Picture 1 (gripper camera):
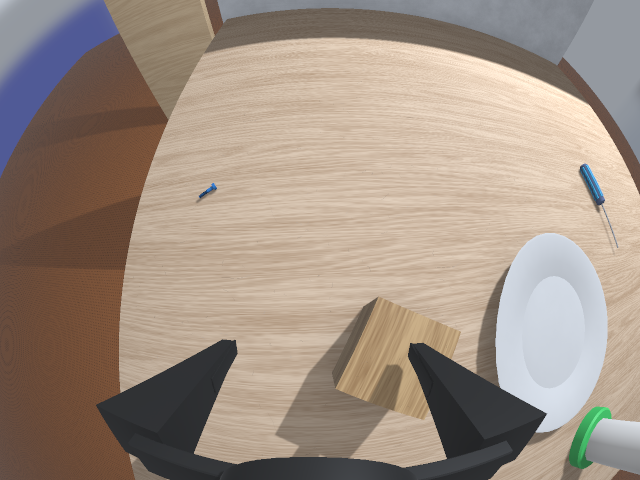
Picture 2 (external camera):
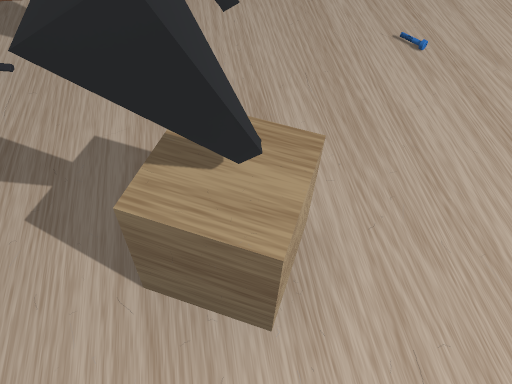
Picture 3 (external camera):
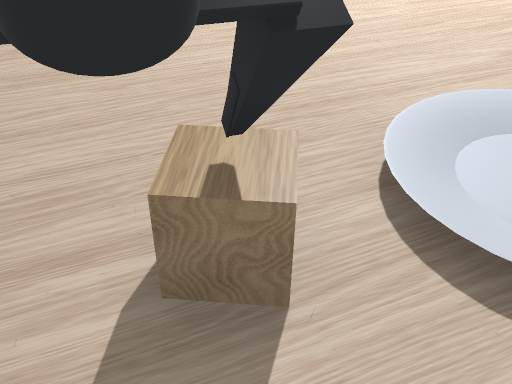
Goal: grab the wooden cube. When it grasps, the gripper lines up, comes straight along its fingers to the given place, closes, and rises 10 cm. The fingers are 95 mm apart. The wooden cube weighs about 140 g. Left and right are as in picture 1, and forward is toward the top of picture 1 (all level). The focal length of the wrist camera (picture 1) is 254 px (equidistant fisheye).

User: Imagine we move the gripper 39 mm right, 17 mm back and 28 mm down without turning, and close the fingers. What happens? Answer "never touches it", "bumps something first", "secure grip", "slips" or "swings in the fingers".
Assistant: secure grip

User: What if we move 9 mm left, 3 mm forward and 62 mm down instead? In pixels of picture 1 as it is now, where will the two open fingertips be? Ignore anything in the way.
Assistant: [251, 337] and [371, 341]

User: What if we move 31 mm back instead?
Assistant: [236, 398] and [408, 401]

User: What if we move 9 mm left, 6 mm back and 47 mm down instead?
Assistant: [246, 350] and [376, 354]

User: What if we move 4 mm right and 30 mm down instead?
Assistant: [257, 345] and [400, 346]

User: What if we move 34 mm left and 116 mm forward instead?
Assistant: [209, 172] and [342, 169]

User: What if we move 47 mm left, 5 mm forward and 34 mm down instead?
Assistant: [193, 330] and [324, 341]

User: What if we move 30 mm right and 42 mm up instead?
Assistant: [275, 357] and [498, 343]
